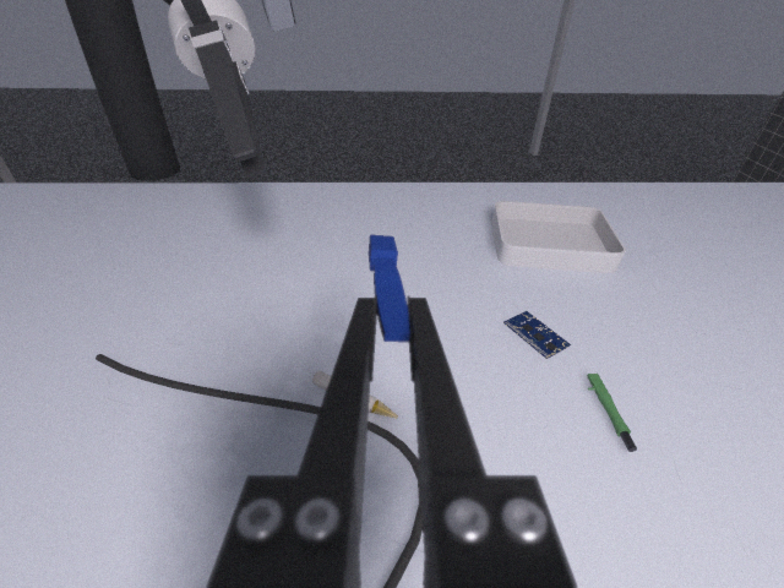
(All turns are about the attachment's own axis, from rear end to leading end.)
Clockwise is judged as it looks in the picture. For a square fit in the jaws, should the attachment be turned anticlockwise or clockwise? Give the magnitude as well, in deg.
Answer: 6 degrees anticlockwise
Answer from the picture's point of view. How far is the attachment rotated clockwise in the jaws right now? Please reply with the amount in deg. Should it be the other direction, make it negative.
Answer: +6
